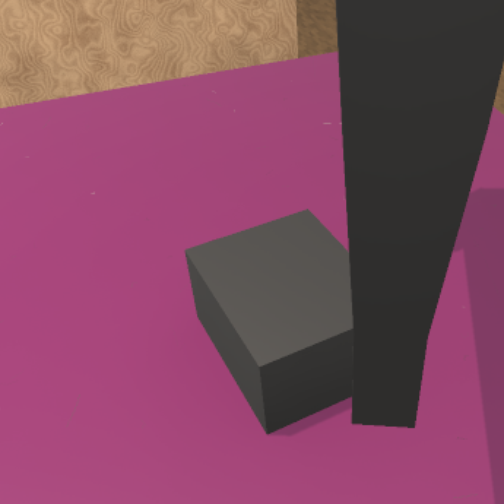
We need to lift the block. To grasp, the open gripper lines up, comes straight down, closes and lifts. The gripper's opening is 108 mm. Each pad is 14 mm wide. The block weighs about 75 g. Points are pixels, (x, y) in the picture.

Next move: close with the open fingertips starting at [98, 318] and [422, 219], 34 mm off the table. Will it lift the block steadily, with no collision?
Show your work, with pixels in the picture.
Way in: clear.
Between the pads: nothing. They close 3 mm short of it.
Answer: No.
